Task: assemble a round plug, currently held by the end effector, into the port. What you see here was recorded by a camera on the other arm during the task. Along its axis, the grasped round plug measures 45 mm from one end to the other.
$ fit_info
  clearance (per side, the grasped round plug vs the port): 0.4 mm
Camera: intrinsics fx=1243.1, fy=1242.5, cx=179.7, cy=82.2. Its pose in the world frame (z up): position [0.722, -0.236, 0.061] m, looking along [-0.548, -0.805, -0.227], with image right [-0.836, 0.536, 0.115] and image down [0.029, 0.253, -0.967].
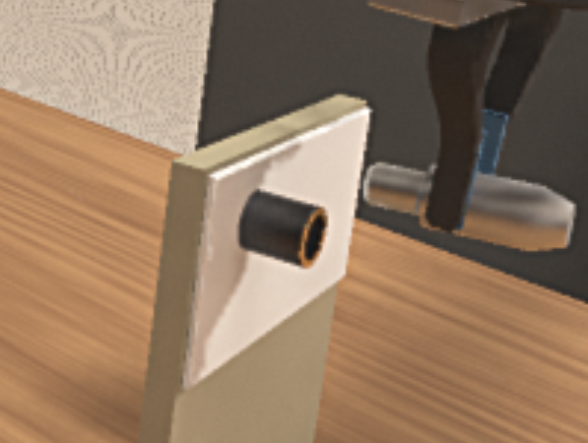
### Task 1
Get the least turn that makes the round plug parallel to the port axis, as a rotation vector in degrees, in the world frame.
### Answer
[-1, -1, -4]

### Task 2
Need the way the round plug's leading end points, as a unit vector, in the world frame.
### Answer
[0.53, -0.85, -0.02]

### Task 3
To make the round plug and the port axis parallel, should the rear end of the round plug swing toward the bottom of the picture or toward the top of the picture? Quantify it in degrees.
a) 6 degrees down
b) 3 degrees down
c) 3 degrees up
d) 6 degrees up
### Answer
b

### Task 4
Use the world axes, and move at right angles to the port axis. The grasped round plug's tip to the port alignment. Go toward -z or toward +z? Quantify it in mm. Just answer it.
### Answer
-z, 8.5 mm

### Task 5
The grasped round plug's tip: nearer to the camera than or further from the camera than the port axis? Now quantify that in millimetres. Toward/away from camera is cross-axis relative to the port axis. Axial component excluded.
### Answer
Further, 17.7 mm

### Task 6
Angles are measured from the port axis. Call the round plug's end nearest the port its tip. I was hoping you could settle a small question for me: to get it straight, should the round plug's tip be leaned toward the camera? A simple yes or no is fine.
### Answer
No

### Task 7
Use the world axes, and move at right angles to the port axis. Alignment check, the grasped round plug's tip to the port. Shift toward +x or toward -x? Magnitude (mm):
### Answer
+x, 19.1 mm
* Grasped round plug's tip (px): (367, 181)
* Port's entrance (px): (314, 237)
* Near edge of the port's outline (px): (305, 236)
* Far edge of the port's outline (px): (322, 239)
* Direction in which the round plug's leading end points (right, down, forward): [-0.90, -0.18, 0.40]
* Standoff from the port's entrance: 2.5 mm
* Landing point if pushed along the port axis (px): (357, 179)
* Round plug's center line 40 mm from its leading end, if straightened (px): (543, 228)
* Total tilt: 5 degrees
